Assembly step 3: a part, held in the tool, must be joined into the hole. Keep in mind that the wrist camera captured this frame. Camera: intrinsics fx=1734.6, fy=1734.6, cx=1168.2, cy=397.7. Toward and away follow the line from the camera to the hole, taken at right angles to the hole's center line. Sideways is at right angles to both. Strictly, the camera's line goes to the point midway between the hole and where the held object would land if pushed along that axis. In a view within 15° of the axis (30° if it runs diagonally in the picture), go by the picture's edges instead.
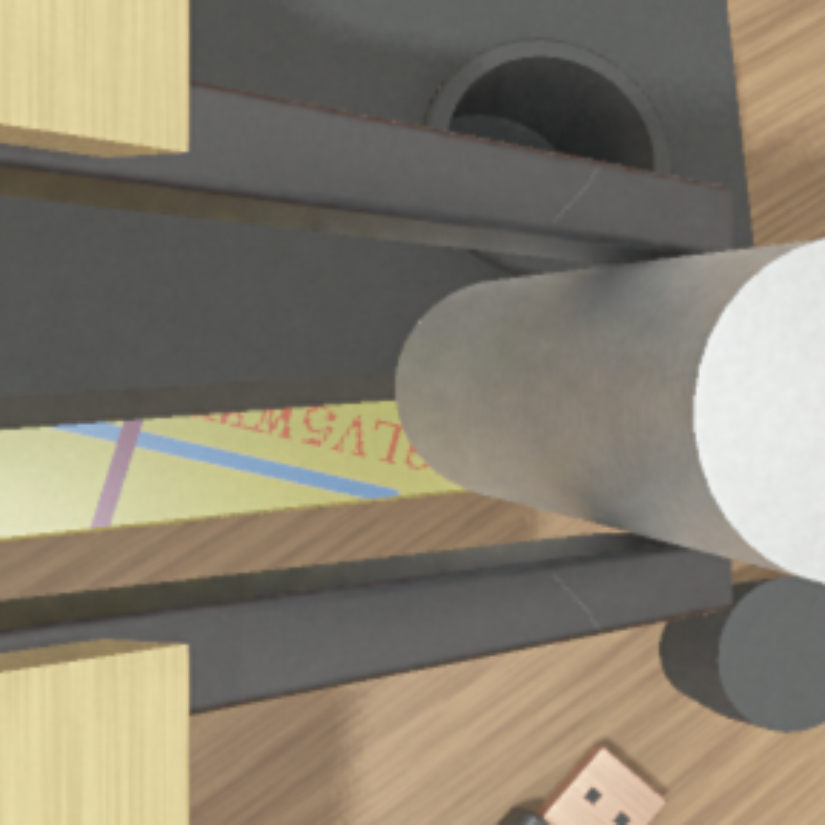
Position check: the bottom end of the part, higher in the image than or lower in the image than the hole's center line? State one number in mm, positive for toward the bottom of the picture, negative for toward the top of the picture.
17.4
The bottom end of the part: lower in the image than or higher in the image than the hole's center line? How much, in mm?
lower, 17.4 mm
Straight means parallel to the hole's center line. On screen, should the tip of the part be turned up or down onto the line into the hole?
down
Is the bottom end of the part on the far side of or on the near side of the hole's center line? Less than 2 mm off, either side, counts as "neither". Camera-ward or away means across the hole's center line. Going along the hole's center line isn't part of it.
near side
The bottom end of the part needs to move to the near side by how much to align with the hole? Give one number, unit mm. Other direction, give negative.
-19.7
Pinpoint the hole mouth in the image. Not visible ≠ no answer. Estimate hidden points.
[554, 156]
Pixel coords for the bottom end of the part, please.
[511, 388]
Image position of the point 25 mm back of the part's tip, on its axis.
[592, 393]
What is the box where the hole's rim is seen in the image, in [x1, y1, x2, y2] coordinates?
[446, 56, 655, 257]
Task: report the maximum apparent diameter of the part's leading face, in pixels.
224 px
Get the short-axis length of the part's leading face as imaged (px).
216 px
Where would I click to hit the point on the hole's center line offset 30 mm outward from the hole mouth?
[646, 88]
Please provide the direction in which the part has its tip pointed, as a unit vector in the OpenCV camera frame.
[-0.58, -0.02, 0.81]
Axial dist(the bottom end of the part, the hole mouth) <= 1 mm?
no
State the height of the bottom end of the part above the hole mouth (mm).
10.8 mm
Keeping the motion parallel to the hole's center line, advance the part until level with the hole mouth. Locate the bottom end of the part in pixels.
[483, 398]
